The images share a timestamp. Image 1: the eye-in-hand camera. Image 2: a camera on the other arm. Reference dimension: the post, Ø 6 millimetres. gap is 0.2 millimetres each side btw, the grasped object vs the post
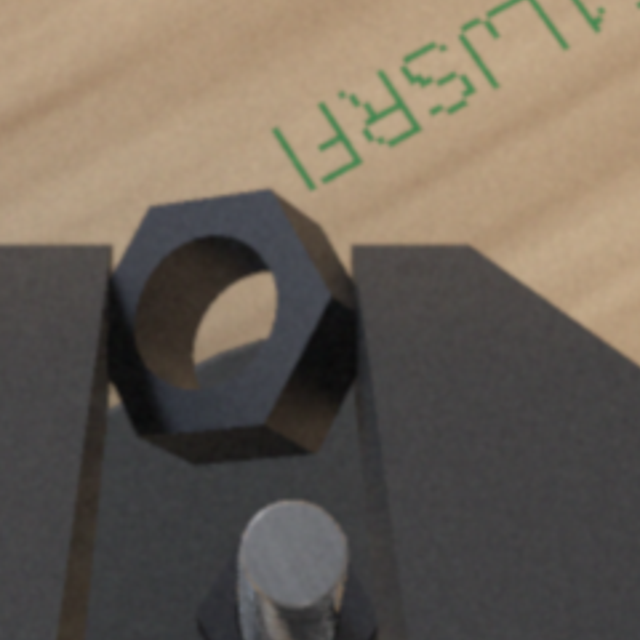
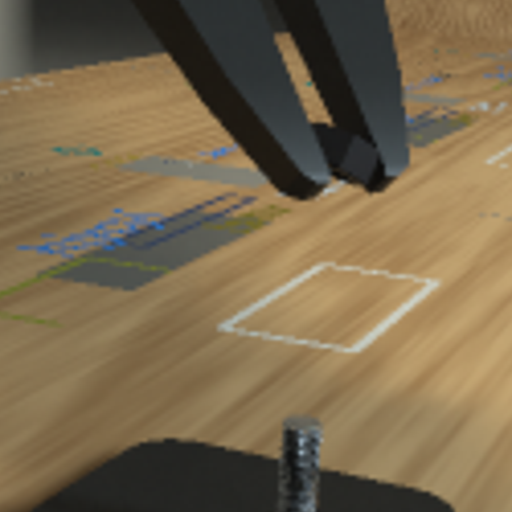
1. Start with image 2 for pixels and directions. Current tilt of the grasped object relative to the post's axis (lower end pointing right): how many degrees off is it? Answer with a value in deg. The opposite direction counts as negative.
-20

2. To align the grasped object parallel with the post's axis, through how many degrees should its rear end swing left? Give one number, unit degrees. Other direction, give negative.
20

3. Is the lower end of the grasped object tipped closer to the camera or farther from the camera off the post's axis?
Closer

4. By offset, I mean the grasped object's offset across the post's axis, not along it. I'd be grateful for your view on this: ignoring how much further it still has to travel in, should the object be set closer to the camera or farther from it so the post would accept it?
closer

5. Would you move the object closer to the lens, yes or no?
Yes

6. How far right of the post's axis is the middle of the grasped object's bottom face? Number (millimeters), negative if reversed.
1.6

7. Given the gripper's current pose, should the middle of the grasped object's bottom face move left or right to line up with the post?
Left
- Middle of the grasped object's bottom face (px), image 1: (261, 346)
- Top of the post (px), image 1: (294, 552)
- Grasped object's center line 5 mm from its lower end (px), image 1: (205, 311)
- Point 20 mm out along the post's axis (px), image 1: (303, 452)
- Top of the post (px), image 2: (302, 422)
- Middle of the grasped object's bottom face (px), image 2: (331, 171)
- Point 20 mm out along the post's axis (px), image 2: (311, 289)
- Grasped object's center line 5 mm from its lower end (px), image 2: (345, 138)
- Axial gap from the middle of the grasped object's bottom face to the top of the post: 36.4 mm
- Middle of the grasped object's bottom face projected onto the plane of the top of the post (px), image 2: (313, 419)
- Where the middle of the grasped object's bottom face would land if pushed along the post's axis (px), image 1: (254, 554)
